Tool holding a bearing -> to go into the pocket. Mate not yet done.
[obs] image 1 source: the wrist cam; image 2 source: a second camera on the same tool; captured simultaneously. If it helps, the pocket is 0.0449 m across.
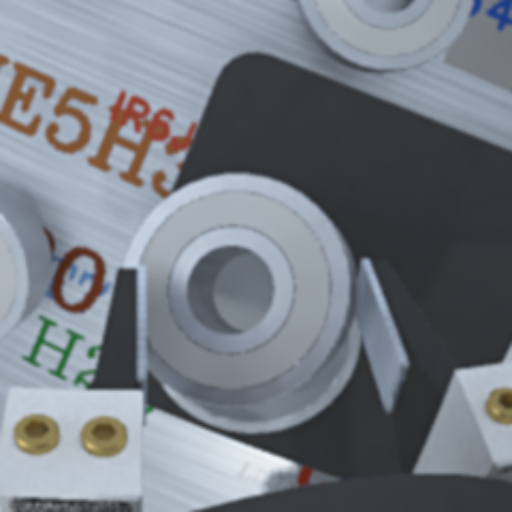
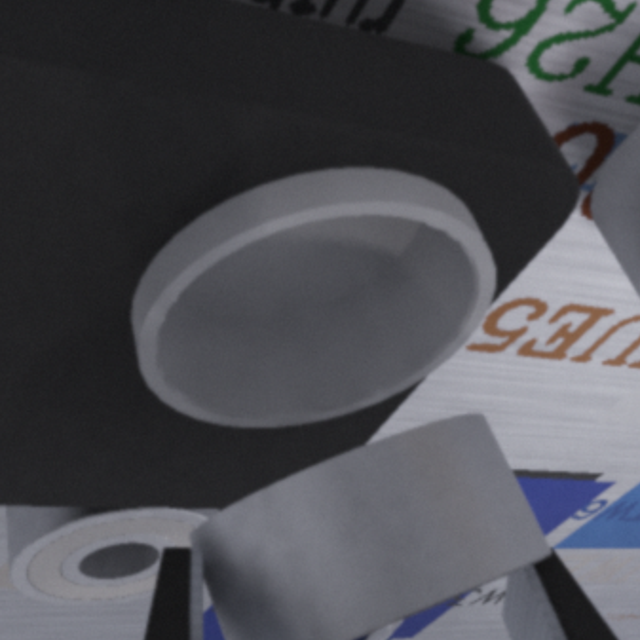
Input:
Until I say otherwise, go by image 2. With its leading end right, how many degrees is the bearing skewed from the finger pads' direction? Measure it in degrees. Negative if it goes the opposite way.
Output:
-21
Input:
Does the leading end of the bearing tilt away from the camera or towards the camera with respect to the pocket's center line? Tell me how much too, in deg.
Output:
towards, 19°
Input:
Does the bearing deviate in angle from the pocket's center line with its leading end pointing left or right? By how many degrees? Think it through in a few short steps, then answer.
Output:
Leading end at (336, 479)
10 mm back along its center line: (366, 548)
If it were straight, that would be at (357, 546)
The difference has a component of 7.9 px right
At about 7.42 px/mm, that's 7.9 / 7.42 = 1.1 mm
Its back end leans asin(1.1 / 10) = 6° that way, so its leading end points left
Final answer: left, 6°
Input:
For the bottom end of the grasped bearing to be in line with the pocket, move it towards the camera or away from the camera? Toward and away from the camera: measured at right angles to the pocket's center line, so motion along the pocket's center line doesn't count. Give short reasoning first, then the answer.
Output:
Image 2: leading end at (336, 479), pocket at (318, 329)
Image 1: leading end at (252, 292), pocket at (253, 338)
Let g be the gap along the axis, d the offset away from image 2's camera, and s the offset to the right in image 2
s ≈ -3.8 mm
In image 2 it looks 20.7 mm out along the axis: 0.83 g + 0.55 d + 0.01 s = 20.7
In image 1 it looks -9.7 mm out along the axis: 0.33 g - 0.89 d + 0.31 s = -9.7
Solving: g = 15.0 mm, d = 15.1 mm
Final answer: towards
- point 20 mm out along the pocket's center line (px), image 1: (249, 369)
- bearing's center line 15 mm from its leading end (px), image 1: (235, 290)
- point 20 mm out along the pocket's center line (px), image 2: (360, 457)
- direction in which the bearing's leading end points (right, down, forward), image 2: [-0.35, -0.86, 0.37]
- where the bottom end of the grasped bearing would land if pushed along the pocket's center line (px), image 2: (309, 390)
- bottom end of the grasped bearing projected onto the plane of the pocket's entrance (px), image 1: (254, 275)
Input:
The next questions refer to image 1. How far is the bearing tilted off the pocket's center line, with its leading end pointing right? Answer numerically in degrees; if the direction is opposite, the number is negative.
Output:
12
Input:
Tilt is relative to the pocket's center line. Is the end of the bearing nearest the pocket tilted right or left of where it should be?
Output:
right
